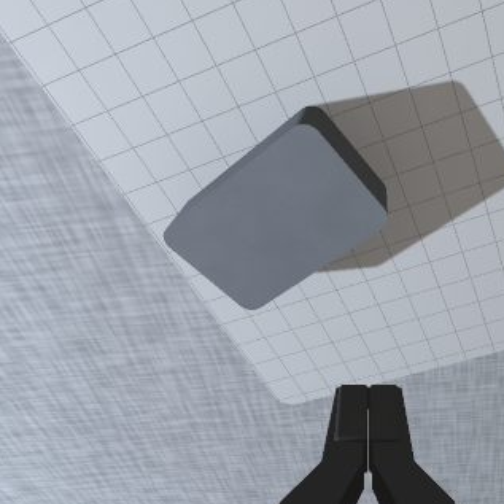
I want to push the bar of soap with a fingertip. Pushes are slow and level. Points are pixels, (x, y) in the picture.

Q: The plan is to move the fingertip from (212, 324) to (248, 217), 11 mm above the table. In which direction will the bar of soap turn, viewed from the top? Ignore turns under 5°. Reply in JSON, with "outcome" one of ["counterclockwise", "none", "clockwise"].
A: {"outcome": "clockwise"}
